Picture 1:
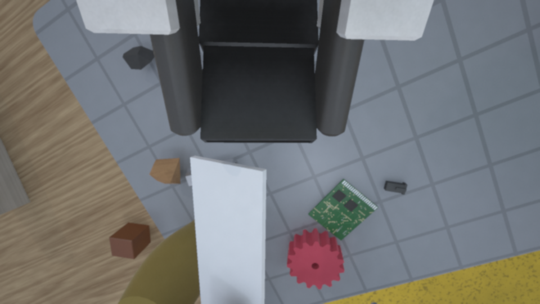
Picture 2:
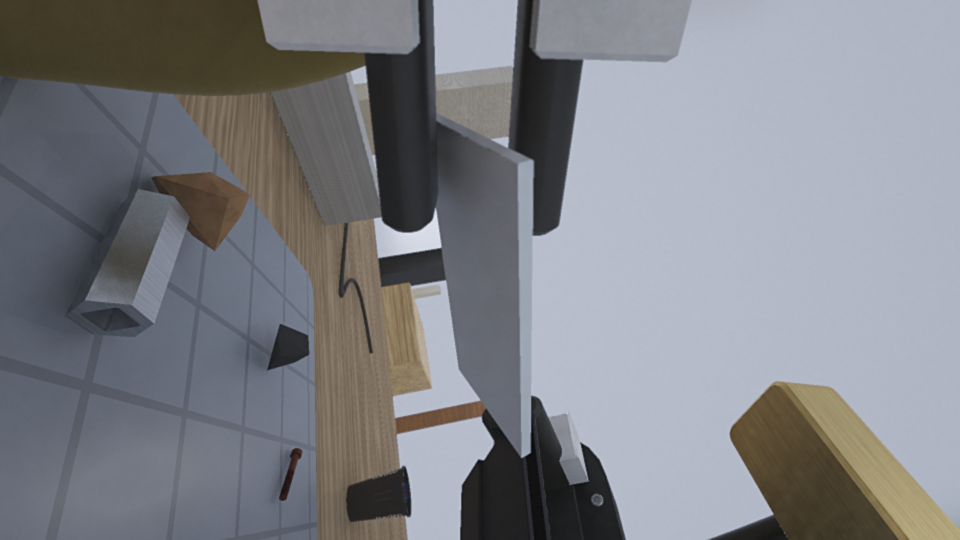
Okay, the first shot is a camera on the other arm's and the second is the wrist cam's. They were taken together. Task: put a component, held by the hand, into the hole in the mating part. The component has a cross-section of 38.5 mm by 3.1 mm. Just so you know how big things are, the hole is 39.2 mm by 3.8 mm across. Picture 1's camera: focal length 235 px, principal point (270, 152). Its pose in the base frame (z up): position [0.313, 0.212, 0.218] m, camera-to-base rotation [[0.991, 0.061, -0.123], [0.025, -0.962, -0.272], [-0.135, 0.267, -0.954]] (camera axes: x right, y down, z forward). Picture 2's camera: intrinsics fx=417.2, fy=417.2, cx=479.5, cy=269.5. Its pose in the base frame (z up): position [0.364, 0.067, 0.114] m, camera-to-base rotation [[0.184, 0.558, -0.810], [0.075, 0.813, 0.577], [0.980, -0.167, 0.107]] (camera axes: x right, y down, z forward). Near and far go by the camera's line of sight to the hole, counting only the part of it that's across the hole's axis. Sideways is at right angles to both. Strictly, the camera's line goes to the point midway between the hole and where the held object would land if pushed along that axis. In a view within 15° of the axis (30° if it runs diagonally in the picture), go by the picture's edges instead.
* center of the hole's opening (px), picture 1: (259, 141)
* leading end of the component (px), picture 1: (225, 162)
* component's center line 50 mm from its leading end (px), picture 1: (228, 259)
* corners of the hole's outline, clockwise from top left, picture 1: (205, 140), (311, 140), (309, 142), (207, 142)
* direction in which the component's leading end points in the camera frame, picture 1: [0.02, -0.96, -0.26]
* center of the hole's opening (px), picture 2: (532, 470)
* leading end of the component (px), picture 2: (491, 407)
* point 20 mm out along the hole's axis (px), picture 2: (561, 434)
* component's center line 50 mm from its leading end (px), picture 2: (480, 282)
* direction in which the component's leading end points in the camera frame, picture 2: [0.07, 0.81, 0.58]
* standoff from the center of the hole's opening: 6.5 mm
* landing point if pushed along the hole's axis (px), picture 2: (484, 418)
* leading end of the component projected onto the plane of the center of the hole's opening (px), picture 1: (225, 147)
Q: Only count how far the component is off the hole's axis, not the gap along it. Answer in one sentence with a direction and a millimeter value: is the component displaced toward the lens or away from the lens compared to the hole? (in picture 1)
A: It is displaced 16.6 mm away from the lens.
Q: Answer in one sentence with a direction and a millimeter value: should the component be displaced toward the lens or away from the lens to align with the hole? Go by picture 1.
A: It should be displaced 16.6 mm toward the lens.
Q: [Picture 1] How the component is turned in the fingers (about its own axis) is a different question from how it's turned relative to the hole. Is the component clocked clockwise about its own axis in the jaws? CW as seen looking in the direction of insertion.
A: no
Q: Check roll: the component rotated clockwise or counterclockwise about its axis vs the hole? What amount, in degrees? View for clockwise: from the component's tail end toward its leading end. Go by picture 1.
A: counterclockwise, 29.6°
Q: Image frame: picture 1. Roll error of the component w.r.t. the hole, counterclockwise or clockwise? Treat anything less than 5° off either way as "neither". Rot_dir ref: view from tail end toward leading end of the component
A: counterclockwise
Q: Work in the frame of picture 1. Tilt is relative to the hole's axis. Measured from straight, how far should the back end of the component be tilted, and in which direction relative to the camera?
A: 22.9°, toward the camera
